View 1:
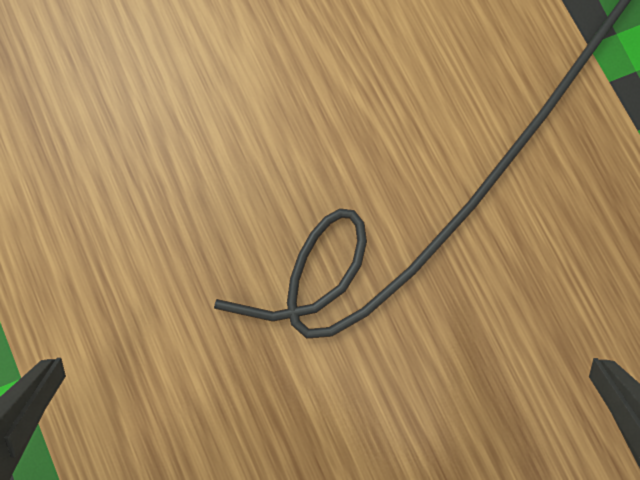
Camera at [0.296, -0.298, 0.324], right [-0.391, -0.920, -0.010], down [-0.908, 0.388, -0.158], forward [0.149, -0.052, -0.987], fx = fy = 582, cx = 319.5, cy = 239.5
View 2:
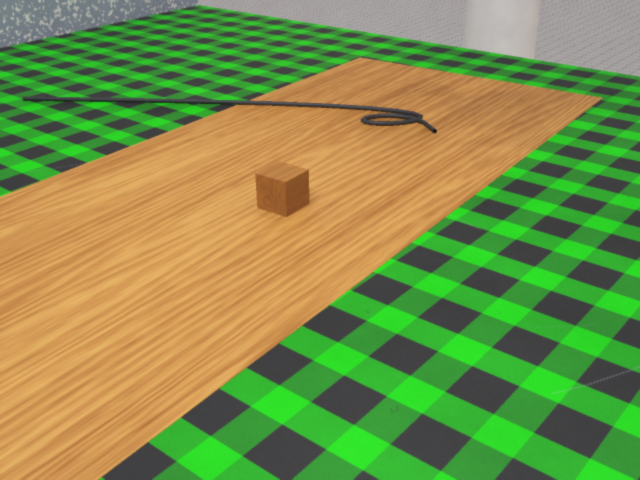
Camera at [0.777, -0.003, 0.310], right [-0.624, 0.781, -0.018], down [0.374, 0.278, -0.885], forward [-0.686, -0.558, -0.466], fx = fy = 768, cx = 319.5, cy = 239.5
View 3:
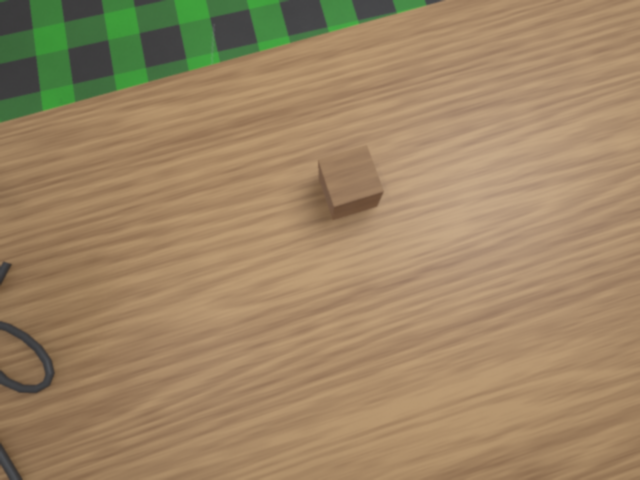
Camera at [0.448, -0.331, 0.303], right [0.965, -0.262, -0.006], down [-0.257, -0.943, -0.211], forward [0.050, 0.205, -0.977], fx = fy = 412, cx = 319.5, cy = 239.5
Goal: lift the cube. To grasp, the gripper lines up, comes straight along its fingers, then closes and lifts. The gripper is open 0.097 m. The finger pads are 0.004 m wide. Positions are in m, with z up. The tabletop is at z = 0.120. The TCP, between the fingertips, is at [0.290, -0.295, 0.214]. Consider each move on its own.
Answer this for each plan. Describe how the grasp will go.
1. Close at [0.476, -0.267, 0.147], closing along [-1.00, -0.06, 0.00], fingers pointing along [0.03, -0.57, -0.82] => The fingers miss it, and close on air.
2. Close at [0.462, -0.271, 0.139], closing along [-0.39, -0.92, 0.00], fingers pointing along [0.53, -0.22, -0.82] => A finger catches its edge, and pushes it aside.
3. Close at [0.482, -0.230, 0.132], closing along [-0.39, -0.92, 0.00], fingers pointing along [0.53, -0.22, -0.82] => A finger catches its edge, and pushes it aside.
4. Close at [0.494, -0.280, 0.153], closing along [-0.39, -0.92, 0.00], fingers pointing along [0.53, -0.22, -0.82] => The fingers miss it, and close on air.
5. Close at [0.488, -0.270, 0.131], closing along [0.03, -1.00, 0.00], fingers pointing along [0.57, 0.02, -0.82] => It's held firmly, and lifts cleanly.
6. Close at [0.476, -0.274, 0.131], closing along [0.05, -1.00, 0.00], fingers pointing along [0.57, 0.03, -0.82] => It's held firmly, and lifts cleanly.
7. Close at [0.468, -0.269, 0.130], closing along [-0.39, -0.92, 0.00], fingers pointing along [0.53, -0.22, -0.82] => It slips out as the fingers close.
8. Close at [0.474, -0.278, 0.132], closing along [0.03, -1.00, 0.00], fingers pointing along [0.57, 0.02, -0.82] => It's held firmly, and lifts cleanly.
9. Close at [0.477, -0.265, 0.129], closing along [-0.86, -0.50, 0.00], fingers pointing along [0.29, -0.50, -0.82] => It slips out as the fingers close.
